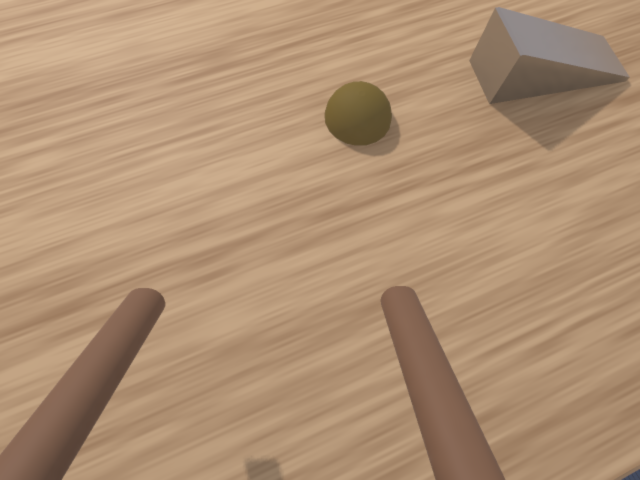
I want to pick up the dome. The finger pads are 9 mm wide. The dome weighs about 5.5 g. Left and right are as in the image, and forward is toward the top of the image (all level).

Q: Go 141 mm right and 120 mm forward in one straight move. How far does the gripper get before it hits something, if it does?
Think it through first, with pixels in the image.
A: Path of the gripper's tip: [273, 299] to [633, 9]
Height above the table: 45 mm to 45 mm
Nothing is in the way.
Answer: All the way
